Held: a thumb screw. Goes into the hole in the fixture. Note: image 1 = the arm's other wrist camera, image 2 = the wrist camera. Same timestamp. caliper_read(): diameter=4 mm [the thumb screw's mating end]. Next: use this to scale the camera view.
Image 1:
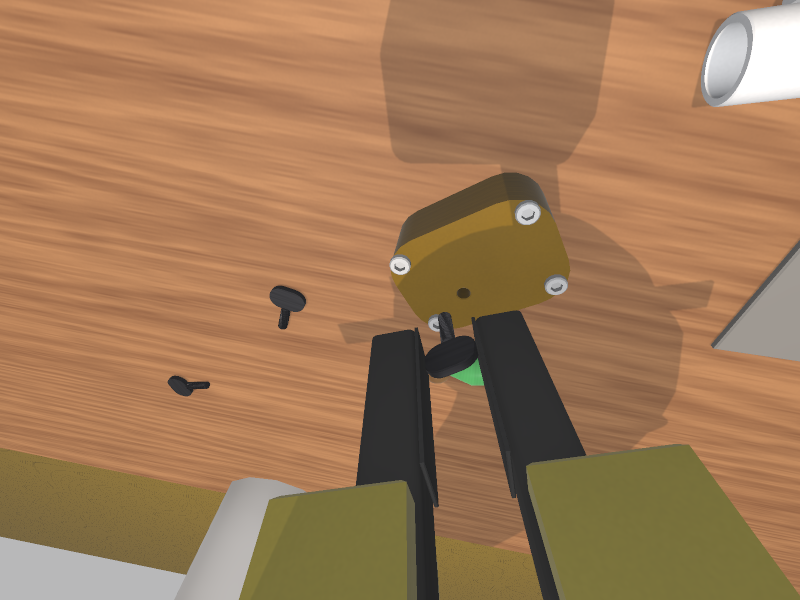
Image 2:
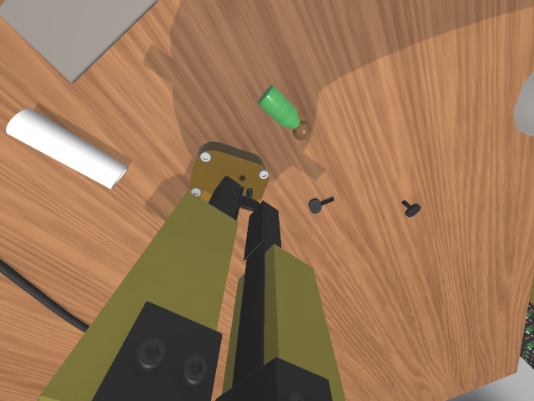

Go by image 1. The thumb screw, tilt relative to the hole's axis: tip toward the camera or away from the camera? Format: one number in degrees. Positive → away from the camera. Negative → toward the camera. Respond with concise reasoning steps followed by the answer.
If it were straight, the thumb screw would be seen about 41° from end-on
It's seen about 36° from end-on
Its back end leans 41 - 36 = 5° toward the camera, so its tip points away from the camera
So: +5
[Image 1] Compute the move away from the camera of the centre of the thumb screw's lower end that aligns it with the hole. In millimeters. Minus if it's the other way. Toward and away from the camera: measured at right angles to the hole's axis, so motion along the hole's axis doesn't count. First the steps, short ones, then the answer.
Image 1: tip at [444, 317], hole at [463, 293]
Image 2: tip at [249, 190], hole at [242, 178]
Let g be the gap along the axis, d the offset away from image 1's camera, and s the offset to the right in image 1
s ≈ -5.4 mm
In image 1 it looks 6.8 mm out along the axis: 0.61 g + 0.79 d + 0.03 s = 6.8
In image 2 it looks 8.4 mm out along the axis: 0.42 g - 0.55 d - 0.72 s = 8.4
Solving: g = 11.1 mm, d = 0.3 mm
So: -0.3
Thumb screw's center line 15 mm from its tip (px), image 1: [449, 351]
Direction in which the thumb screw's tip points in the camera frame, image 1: [0.00, -0.54, 0.84]
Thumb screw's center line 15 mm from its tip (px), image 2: [247, 202]
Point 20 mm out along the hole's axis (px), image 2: [244, 192]
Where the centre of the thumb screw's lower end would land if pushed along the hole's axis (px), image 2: [248, 183]
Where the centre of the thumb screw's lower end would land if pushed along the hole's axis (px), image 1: [446, 293]
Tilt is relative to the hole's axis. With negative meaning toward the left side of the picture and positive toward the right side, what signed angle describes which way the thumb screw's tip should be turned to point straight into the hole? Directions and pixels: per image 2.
-9°
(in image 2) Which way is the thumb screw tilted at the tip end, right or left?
Right
